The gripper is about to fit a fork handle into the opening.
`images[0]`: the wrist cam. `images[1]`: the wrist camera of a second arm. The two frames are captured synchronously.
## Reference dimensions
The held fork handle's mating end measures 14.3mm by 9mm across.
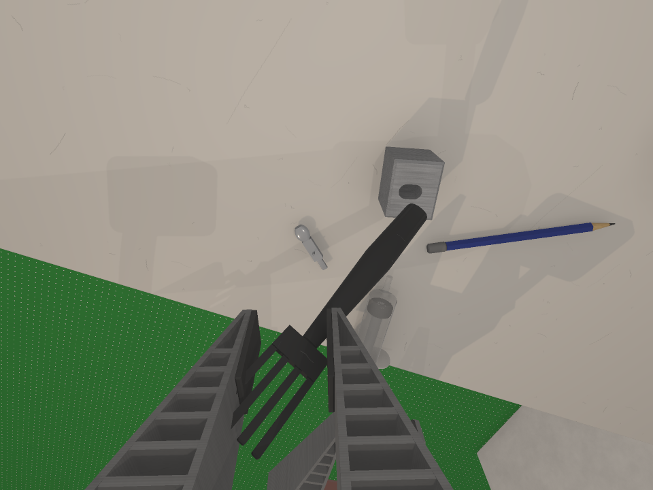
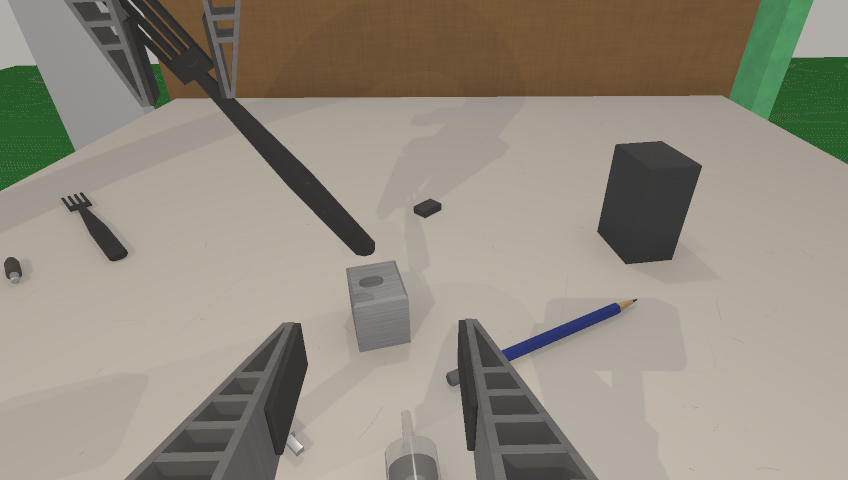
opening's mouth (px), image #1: (410, 191)
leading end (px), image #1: (418, 210)
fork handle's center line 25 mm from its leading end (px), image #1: (403, 228)
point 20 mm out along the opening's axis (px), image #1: (417, 202)
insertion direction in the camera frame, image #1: [-0.01, -0.46, 0.89]
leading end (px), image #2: (368, 251)
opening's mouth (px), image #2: (371, 281)
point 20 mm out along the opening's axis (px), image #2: (368, 254)
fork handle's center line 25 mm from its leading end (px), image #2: (342, 224)
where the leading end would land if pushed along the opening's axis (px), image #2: (372, 285)
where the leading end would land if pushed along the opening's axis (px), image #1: (409, 197)

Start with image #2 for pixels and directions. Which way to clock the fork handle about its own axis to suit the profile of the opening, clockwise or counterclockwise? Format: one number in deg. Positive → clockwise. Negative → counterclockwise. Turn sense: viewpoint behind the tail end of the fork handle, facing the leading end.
-26

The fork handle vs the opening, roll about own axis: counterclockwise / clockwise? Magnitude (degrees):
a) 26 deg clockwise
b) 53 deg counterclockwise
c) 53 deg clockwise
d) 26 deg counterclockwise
a

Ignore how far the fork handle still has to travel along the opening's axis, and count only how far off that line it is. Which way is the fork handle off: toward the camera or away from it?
Toward the camera, 4 mm.

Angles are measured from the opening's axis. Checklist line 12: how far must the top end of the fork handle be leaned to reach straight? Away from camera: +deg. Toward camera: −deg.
9°

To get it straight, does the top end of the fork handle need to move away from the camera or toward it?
Away

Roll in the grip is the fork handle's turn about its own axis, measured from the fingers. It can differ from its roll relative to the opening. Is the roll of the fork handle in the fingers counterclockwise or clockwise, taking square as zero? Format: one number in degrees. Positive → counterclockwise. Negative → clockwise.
-30

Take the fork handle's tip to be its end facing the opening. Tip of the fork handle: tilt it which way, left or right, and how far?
30° to the left

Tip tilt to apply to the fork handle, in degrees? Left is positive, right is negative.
+30°

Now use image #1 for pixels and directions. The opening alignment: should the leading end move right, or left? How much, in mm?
0 mm
